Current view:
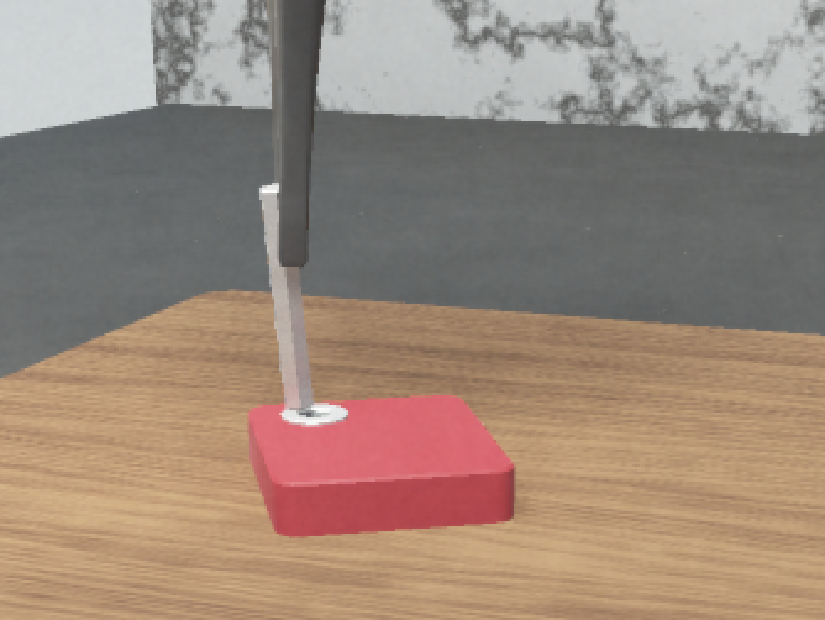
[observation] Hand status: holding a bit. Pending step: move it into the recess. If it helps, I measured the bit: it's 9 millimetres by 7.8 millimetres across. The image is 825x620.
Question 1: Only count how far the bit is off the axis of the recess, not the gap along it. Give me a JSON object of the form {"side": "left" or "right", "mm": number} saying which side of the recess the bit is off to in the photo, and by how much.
{"side": "left", "mm": 4.3}
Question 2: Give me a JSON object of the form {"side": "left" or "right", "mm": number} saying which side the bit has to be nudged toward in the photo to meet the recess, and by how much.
{"side": "right", "mm": 4.3}
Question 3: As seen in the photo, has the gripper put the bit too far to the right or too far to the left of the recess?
It has put it too far to the left.
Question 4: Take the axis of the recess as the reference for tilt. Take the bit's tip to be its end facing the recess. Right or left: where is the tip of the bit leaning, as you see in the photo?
right
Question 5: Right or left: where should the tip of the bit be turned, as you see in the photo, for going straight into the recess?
left
